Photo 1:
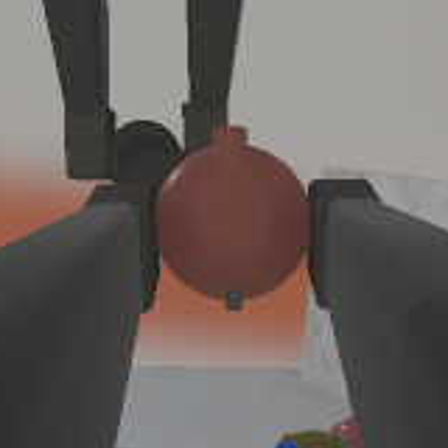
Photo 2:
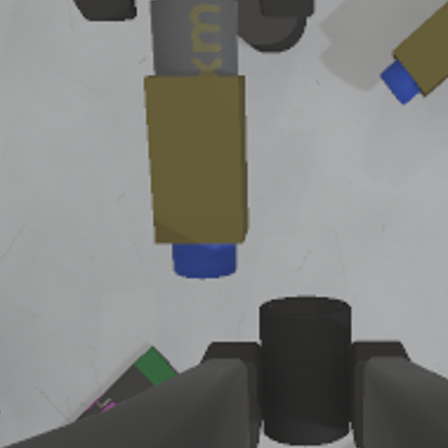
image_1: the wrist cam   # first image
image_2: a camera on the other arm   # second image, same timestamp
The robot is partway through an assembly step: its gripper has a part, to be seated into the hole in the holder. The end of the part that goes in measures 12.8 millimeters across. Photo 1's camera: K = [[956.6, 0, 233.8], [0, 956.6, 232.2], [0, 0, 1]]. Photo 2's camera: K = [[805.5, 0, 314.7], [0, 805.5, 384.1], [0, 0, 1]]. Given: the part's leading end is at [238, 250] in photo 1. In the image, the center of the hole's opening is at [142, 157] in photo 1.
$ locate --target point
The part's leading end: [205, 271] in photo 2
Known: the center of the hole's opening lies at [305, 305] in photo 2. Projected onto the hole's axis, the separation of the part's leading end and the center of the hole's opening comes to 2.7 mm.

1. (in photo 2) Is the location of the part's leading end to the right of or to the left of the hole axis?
Left

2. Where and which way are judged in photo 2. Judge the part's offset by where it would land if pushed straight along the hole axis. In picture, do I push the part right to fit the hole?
Yes

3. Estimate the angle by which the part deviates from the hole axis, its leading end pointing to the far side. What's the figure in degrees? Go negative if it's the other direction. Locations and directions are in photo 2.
4

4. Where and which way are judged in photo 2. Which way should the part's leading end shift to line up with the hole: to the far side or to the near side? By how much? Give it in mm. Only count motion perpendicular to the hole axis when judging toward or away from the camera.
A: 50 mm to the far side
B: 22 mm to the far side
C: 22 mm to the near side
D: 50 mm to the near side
C

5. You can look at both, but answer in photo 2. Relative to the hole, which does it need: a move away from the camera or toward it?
toward
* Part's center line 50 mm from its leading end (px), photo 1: [233, 225]
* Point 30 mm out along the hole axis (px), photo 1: [125, 139]
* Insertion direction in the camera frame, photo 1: [0.01, 0.03, 1.00]
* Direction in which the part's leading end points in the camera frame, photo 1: [0.02, 0.10, 0.99]
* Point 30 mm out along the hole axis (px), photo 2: [303, 129]
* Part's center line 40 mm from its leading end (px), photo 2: [195, 57]
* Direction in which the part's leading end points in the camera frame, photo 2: [-0.01, 0.93, 0.37]
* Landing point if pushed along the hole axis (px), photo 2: [206, 284]
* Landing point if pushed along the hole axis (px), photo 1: [238, 250]

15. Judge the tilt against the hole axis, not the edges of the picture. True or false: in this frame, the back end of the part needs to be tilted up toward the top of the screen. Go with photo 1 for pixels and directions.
False

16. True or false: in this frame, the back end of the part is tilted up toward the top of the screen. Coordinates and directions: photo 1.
True
